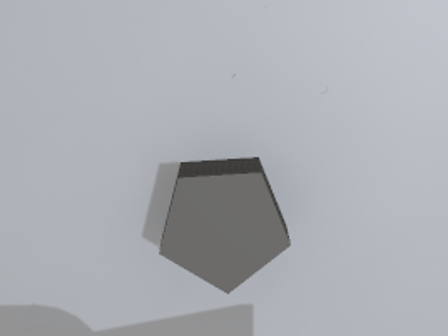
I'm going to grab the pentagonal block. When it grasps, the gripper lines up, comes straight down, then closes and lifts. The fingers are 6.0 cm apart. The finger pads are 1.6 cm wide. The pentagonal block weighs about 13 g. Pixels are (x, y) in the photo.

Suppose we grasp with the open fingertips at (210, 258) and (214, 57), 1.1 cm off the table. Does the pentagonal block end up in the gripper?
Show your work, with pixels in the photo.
Way in: a finger hits the pentagonal block at (197, 275).
Answer: No.
